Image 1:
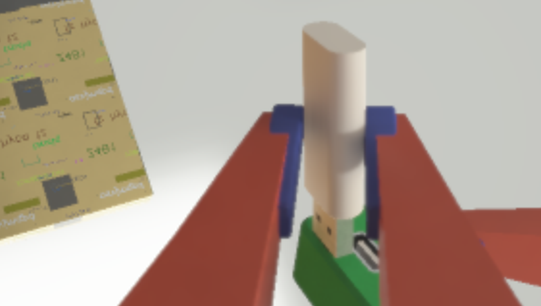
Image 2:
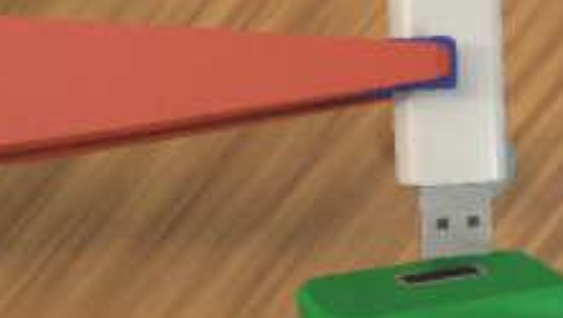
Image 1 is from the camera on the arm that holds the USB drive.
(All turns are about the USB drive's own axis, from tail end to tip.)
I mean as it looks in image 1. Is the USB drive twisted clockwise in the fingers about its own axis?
No
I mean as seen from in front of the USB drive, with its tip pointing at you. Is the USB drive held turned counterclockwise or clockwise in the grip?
Clockwise
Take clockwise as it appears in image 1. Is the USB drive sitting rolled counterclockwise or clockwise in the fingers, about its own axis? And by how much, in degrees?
Counterclockwise, 28°
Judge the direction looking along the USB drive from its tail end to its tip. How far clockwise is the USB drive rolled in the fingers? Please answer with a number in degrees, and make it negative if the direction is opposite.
-28
